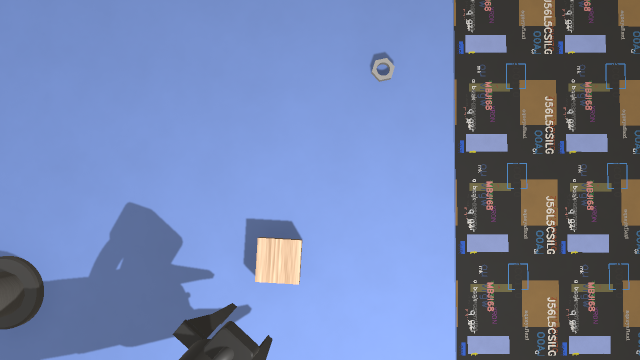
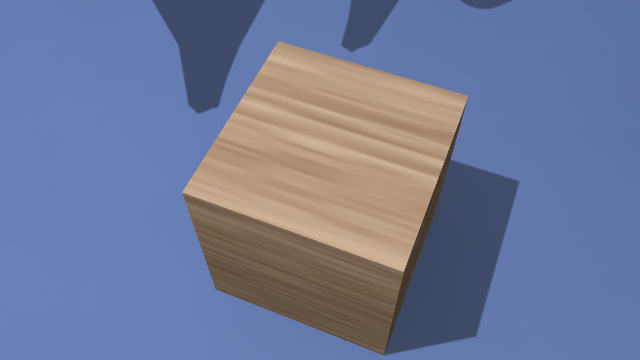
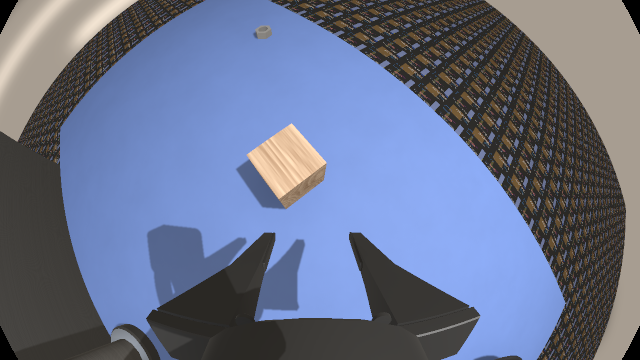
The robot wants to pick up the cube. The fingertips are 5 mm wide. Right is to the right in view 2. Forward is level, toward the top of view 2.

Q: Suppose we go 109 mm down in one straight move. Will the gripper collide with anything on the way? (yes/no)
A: yes
